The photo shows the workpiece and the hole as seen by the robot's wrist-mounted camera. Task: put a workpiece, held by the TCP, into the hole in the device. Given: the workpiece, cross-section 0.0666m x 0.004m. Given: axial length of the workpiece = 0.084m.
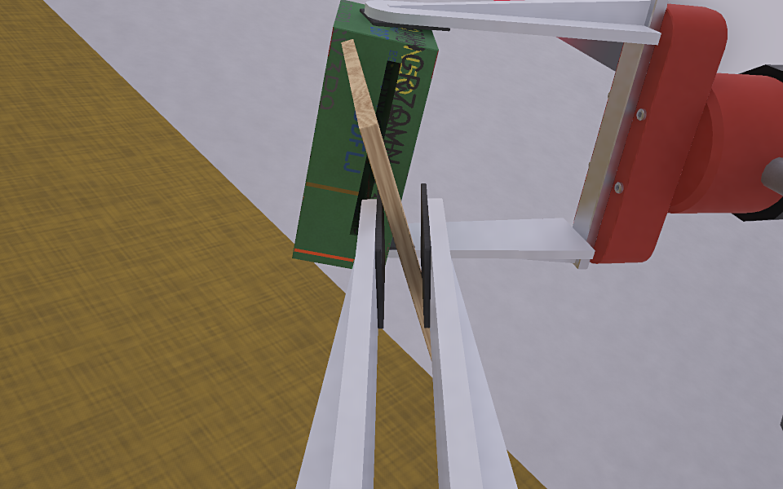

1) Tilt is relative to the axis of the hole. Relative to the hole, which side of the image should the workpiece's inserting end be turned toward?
Right

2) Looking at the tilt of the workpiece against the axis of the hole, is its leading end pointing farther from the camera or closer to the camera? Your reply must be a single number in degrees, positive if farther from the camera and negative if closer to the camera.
-1

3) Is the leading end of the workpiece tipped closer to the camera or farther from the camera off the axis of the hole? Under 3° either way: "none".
none

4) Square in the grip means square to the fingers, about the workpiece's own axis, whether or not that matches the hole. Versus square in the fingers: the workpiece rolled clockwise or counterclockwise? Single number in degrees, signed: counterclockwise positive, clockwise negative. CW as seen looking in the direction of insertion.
14

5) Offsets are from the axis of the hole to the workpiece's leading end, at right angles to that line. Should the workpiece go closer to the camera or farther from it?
Farther

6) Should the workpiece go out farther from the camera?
Yes

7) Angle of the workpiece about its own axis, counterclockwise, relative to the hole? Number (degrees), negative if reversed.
28
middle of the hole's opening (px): (373, 154)
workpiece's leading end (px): (375, 135)
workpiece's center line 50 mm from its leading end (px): (391, 194)
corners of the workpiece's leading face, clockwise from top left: (341, 42), (353, 38), (405, 216), (395, 219)
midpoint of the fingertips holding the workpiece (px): (402, 221)
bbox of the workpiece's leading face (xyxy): [341, 38, 405, 219]
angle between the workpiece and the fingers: 9°
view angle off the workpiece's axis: 20°
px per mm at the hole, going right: 2.8
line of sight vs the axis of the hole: 20°
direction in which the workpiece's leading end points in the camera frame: [-0.11, -0.47, 0.87]
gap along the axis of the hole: 7.5 mm
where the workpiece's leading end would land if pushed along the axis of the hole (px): (375, 128)
